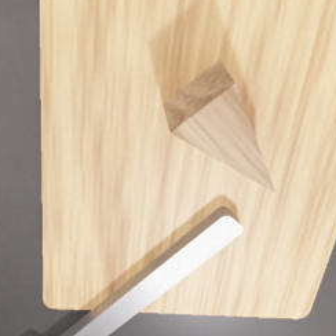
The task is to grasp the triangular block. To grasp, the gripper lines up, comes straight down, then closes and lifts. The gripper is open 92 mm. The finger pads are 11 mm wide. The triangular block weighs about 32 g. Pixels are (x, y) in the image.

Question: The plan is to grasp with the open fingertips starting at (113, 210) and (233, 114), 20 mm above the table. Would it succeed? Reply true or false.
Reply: false
